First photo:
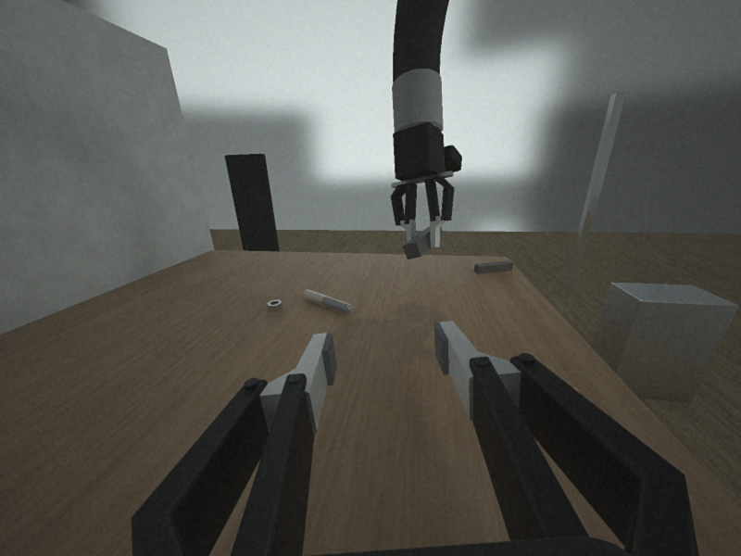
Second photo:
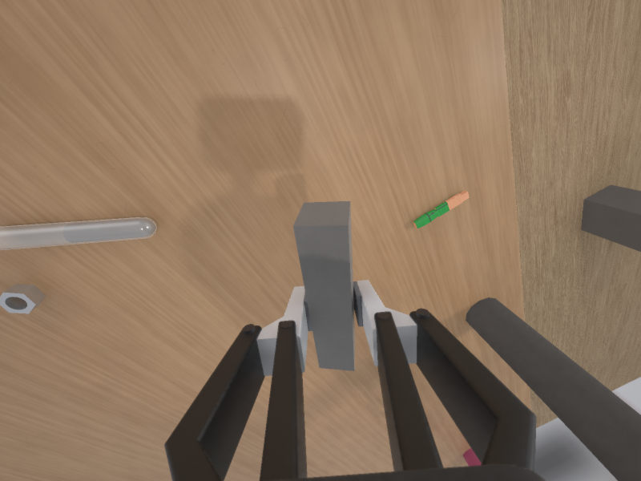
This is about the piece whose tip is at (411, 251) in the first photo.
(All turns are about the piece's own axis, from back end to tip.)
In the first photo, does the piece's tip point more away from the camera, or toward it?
Toward
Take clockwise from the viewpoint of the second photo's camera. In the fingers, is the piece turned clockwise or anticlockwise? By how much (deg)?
9.9° clockwise
